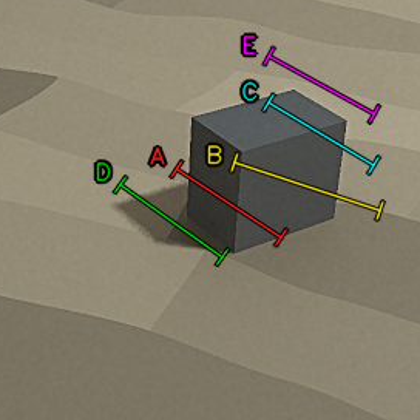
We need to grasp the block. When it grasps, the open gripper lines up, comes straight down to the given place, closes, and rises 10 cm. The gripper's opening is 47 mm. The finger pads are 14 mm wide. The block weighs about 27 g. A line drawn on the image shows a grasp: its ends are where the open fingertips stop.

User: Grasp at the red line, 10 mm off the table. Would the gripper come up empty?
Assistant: No
